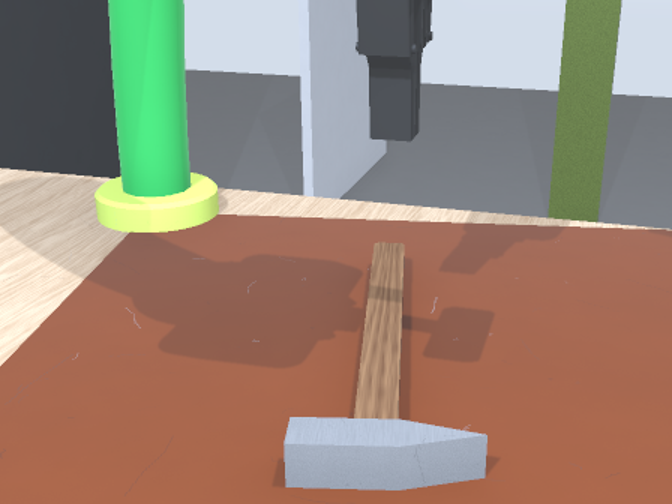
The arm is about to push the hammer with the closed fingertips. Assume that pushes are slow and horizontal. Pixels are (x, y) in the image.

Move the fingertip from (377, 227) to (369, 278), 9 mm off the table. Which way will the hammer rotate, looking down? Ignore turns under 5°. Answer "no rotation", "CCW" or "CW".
no rotation
